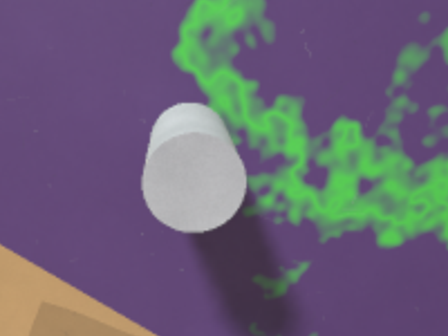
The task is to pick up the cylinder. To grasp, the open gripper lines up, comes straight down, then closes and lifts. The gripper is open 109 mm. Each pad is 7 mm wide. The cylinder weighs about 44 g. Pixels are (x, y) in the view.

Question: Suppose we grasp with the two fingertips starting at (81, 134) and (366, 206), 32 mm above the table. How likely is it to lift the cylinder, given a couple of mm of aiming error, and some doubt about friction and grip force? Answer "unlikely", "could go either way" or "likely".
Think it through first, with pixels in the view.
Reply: Way in: clear.
The fingers overlap it by 27 mm from their tips.
Width at the pads: 32 mm
Once gripped, the pads press on it head-on.
Weight: about 44 g
Center of mass: (191, 160), 1 mm horizontally from the middle of where it's gripped
The pads can hold that.
Answer: likely
